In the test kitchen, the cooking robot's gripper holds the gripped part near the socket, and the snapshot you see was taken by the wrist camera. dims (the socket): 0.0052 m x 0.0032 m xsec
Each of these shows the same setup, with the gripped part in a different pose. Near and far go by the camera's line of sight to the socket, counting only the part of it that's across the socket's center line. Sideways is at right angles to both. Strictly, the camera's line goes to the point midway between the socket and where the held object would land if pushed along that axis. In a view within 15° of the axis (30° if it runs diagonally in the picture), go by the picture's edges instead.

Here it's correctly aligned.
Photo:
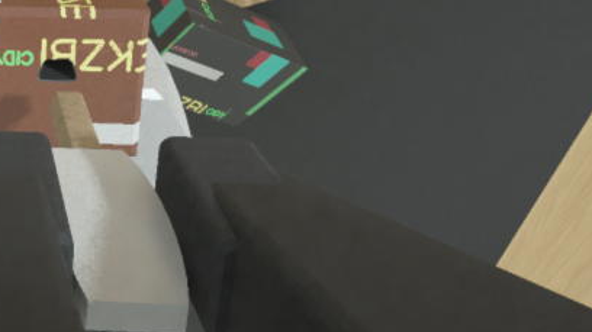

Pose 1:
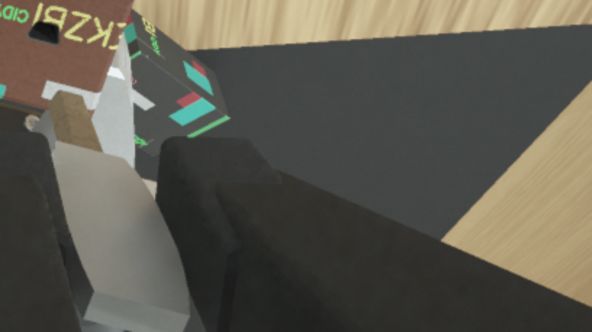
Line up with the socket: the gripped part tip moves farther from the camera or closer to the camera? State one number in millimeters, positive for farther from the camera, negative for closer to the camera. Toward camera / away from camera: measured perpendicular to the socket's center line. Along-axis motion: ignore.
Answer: 0.0
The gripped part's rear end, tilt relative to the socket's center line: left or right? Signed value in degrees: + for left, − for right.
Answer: 0
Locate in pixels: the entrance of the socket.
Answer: [45, 32]
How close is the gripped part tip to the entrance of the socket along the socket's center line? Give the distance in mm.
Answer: 25.3 mm

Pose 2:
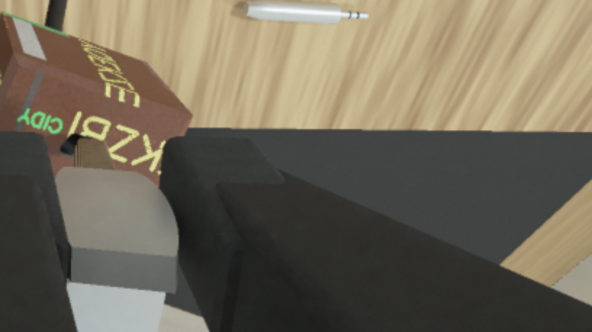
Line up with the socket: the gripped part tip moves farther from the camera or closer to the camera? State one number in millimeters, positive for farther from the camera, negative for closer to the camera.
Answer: 1.2
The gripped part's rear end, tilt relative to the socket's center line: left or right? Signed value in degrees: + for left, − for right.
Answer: 3
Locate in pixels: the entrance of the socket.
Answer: [81, 148]
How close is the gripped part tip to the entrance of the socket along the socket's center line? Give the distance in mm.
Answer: 3.4 mm

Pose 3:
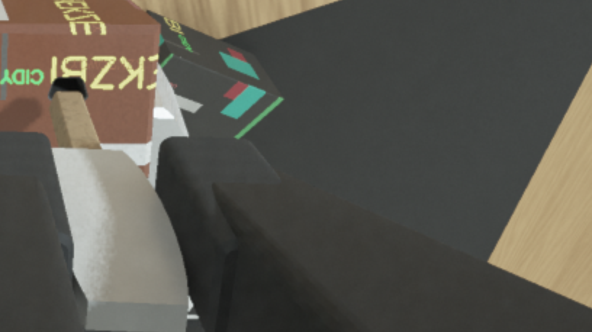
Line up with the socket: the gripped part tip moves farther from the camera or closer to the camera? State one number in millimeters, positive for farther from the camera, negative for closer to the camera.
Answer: 1.7
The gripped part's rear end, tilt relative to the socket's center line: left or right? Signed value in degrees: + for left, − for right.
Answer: 4
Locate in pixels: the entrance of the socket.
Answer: [68, 89]
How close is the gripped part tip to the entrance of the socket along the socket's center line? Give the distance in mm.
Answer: 6.8 mm

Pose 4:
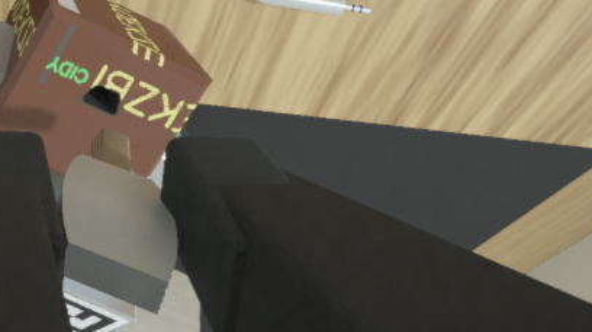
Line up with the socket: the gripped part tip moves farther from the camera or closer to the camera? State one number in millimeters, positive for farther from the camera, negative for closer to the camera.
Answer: -0.8
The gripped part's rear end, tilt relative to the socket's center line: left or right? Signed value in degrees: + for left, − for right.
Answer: 6
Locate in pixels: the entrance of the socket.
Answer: [103, 99]
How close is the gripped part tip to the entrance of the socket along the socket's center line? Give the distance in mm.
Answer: 9.5 mm

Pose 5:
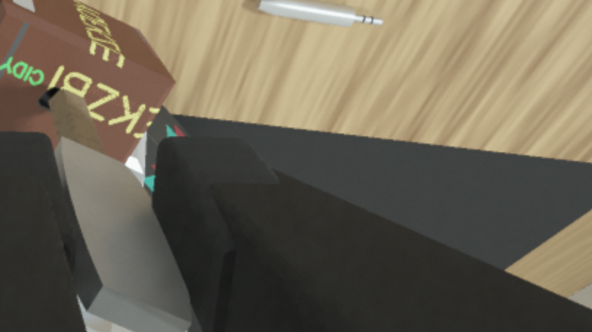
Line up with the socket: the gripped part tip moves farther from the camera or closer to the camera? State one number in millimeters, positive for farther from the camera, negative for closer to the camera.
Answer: 1.5
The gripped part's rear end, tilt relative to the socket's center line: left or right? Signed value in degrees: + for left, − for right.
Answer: -1
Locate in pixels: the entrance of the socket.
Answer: [60, 102]
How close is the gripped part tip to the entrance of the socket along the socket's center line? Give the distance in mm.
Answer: 3.2 mm

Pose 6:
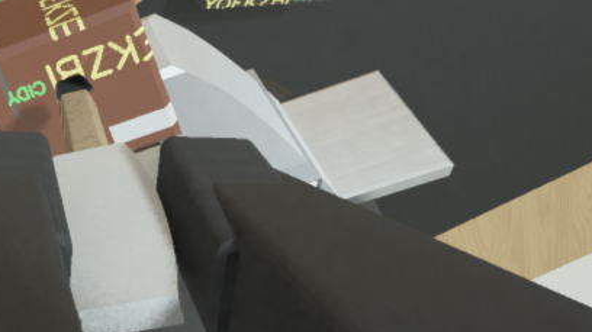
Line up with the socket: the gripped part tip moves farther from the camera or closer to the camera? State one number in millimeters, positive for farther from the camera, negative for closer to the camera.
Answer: 3.8
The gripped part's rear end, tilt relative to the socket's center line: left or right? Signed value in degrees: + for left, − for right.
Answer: 2
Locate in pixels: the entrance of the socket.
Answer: [72, 87]
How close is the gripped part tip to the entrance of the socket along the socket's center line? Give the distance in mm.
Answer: 10.6 mm

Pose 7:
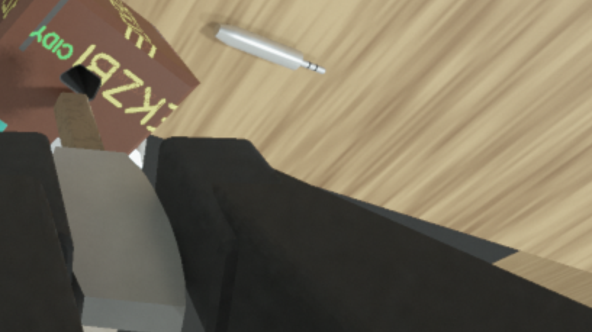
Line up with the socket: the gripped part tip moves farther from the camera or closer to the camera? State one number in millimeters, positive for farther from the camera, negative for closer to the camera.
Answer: -1.4
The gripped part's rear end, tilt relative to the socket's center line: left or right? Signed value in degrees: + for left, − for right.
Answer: 1
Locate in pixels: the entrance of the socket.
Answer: [82, 81]
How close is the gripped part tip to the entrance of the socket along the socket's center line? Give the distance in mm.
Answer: 1.8 mm
